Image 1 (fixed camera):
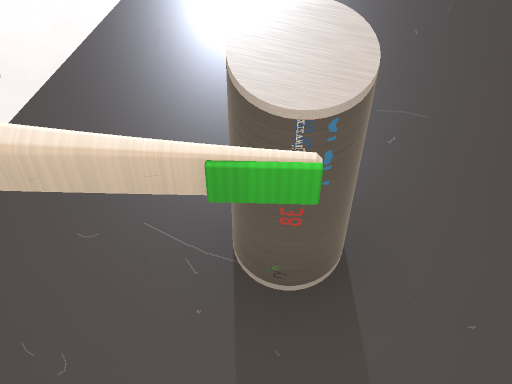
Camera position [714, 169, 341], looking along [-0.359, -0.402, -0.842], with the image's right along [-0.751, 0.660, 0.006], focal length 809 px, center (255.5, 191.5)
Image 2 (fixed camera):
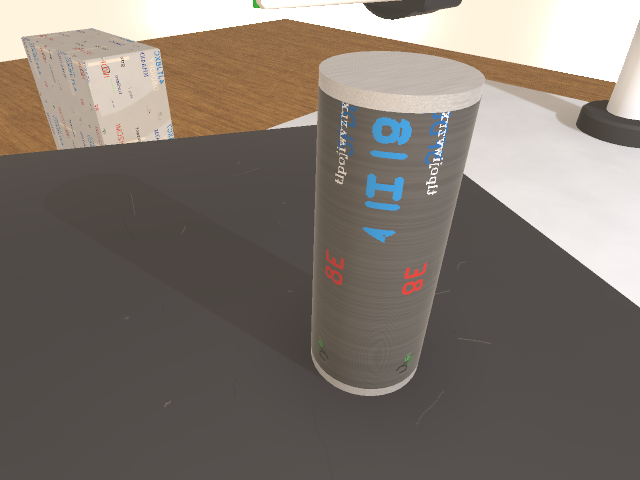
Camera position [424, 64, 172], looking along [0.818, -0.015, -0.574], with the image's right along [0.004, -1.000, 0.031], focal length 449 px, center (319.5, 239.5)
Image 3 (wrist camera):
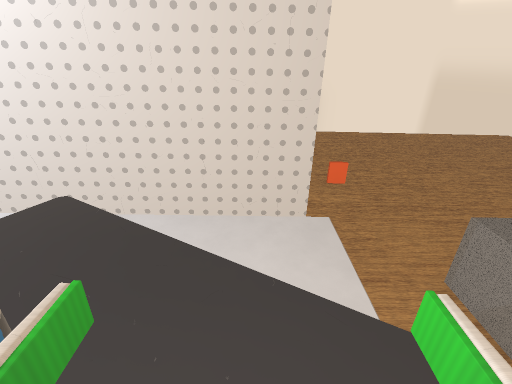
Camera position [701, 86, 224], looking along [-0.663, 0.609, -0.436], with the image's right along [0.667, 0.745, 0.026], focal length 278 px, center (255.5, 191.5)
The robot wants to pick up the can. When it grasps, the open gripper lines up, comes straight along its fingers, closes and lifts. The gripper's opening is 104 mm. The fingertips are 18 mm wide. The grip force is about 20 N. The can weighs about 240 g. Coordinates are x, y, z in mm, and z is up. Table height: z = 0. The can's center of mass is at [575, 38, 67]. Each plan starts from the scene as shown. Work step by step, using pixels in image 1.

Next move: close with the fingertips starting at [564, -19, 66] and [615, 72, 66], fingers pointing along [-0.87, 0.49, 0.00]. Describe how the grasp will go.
Open fingertips: [227, 70] and [279, 275]
Their height above the table: 66 mm
Way in: clear.
The fingers overlap it by 9 mm from their tips.
They meet a corner or a slope.
That's too steep for friction to hold.
Answer: It slips out as the fingers close.

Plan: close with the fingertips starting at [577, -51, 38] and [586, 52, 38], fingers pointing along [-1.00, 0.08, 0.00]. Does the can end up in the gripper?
Open fingertips: [164, 83] and [296, 234]
Their height above the table: 38 mm
Way in: a finger hits the can at [276, 257].
Answer: No.
